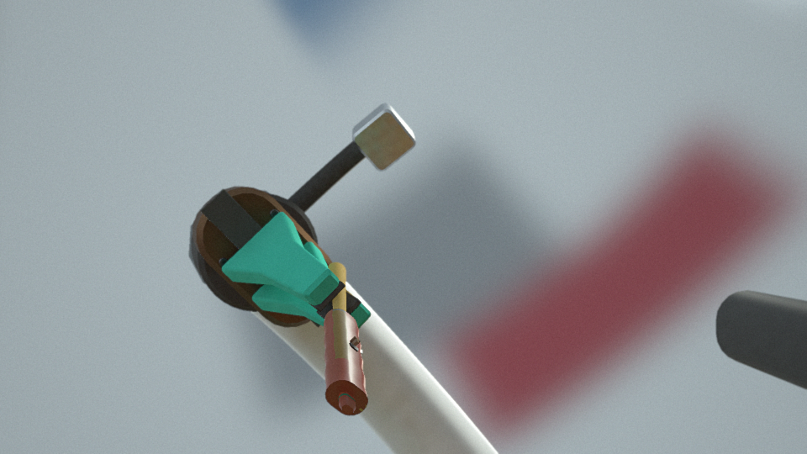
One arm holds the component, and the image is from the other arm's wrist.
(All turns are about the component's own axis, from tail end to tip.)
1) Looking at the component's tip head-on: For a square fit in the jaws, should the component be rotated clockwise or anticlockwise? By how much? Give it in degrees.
6 deg clockwise

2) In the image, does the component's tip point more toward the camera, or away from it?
Toward

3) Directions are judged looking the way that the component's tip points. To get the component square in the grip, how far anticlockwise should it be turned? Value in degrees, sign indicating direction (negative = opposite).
6
